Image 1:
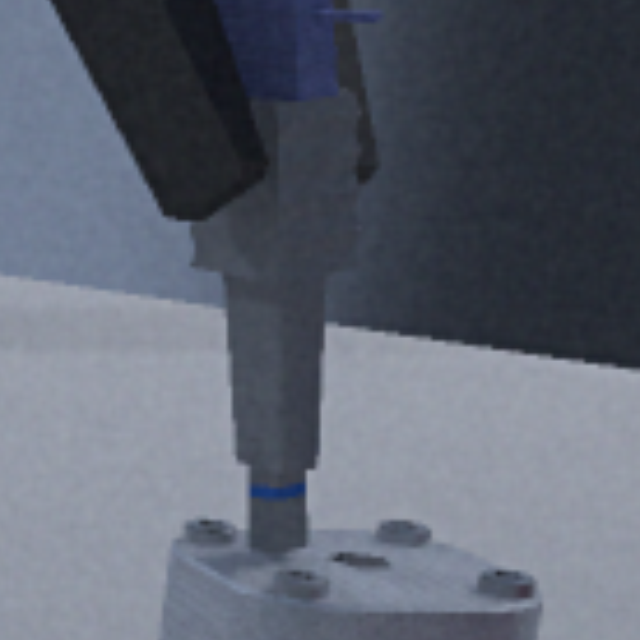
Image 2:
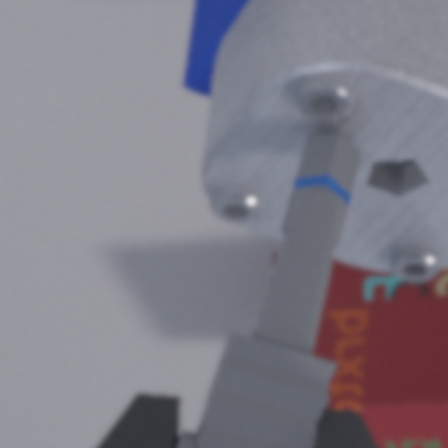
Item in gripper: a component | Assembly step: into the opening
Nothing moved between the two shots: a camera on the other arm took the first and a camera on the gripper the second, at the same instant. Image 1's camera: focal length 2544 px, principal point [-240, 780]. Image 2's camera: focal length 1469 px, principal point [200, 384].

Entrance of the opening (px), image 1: [360, 560]
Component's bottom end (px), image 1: [277, 545]
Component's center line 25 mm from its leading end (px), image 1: [274, 296]
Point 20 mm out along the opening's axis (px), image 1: [389, 361]
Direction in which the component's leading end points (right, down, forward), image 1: [0.09, 0.93, 0.36]
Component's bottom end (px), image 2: [333, 150]
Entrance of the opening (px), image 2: [397, 177]
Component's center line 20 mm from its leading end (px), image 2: [288, 313]
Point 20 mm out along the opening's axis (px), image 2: [387, 347]
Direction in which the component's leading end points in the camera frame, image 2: [0.25, -0.83, 0.49]
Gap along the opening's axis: 1.0 mm
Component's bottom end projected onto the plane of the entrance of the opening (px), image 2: [333, 141]
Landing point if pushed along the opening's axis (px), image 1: [276, 555]

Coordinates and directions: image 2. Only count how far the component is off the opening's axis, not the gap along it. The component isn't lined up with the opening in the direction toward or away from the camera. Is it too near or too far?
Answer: Too near

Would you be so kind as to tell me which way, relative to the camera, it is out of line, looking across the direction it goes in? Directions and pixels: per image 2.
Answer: Toward the camera

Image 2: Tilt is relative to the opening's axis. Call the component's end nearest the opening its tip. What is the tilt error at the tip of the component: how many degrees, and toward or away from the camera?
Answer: 4° away from the camera

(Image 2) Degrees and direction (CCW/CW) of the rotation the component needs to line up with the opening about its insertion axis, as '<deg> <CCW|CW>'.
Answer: 14 CW

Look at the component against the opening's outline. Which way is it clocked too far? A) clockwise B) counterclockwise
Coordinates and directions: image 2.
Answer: B

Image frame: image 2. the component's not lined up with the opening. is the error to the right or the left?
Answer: to the left

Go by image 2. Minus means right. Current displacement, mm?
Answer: 6.6 mm

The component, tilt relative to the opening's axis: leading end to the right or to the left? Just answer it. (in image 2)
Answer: Right

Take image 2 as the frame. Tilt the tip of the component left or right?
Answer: Left

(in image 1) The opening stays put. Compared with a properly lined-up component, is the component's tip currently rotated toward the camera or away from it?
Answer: The tip is rotated 5° away from the camera.

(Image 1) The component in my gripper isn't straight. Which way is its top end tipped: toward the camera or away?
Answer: Toward the camera.
